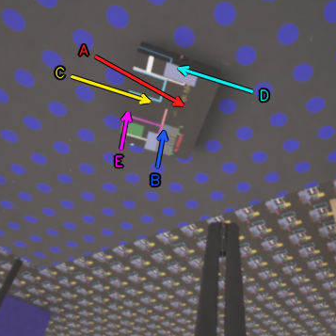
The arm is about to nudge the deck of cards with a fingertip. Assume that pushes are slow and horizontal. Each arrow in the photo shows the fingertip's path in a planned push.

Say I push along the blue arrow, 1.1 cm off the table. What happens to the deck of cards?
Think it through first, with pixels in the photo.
The push goes from (157, 166) to (163, 132).
In the photo, it goes mostly up.
The center of mass is at (167, 107).
The push's line passes through the center of mass.
Pushing up, through the center of mass, slides it with almost no turn.
Answer: It slides along with almost no turn.
